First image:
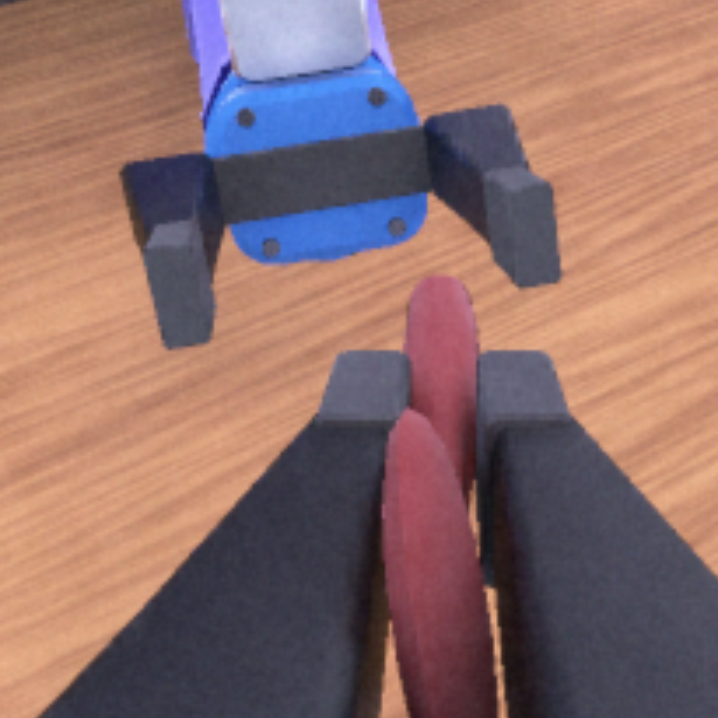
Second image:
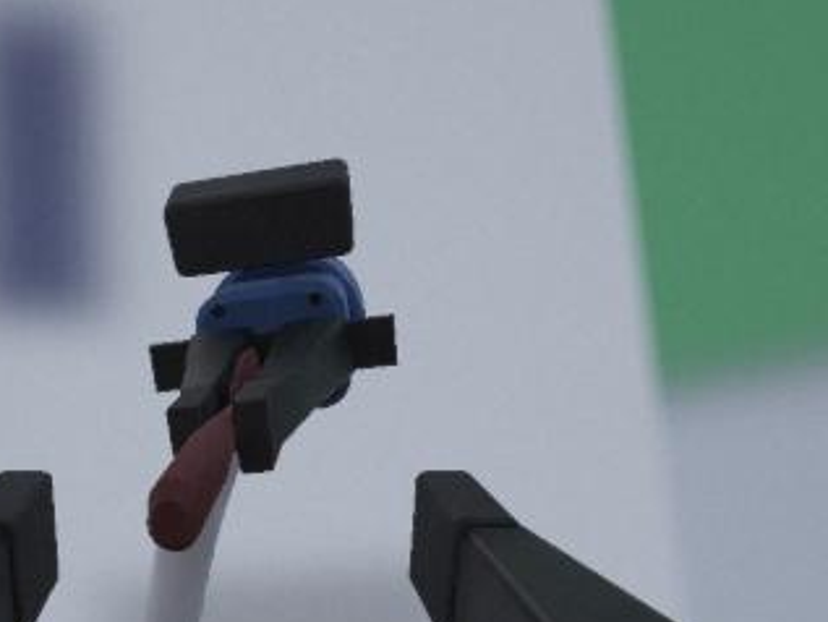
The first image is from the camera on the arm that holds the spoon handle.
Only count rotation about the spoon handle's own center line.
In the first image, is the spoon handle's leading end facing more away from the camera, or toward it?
Away
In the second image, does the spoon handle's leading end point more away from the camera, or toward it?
Toward
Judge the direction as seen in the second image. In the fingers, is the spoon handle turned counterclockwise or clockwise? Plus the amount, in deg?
13.2° clockwise
